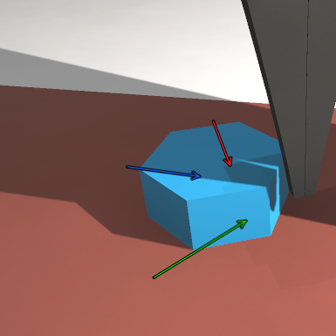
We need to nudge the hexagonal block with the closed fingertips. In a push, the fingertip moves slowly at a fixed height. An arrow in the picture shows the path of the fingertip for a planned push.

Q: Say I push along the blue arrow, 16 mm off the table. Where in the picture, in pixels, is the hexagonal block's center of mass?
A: (217, 180)

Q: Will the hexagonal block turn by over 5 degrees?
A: No.
